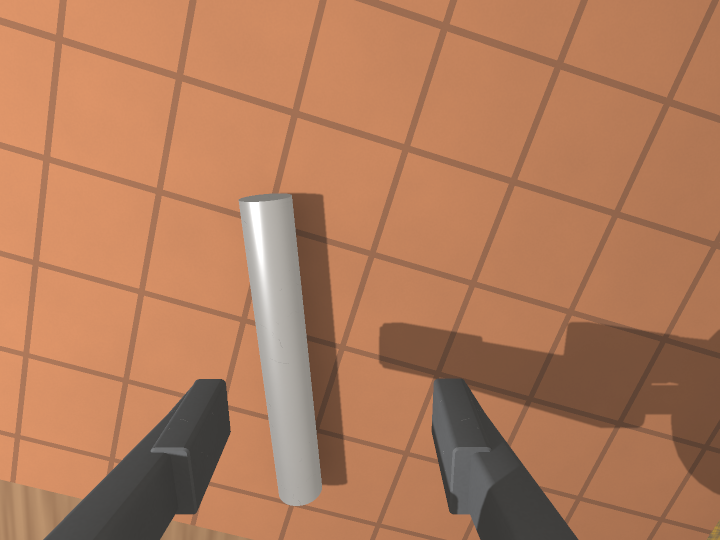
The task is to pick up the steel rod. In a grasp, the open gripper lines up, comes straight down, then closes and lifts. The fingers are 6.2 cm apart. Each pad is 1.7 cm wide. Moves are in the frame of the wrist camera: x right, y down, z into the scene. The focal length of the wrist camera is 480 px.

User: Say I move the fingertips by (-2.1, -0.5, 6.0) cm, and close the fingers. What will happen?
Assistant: It's held firmly, and lifts cleanly.
